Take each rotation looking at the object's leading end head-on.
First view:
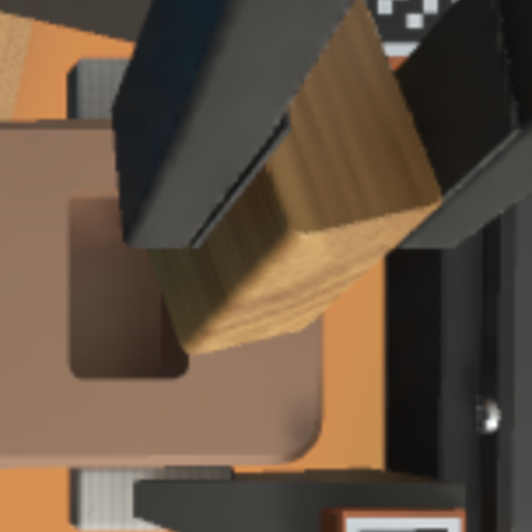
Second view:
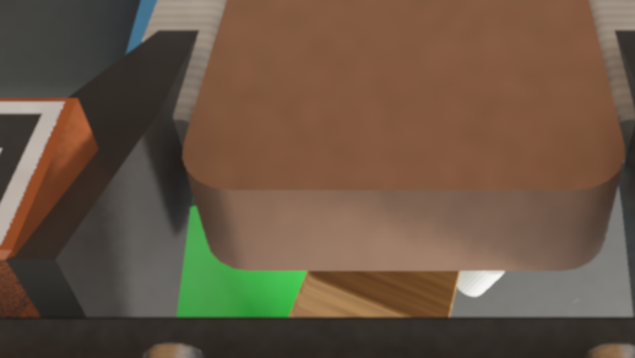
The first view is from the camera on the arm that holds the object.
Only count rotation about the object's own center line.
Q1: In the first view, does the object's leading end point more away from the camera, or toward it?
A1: Away
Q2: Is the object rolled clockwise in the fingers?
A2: Yes
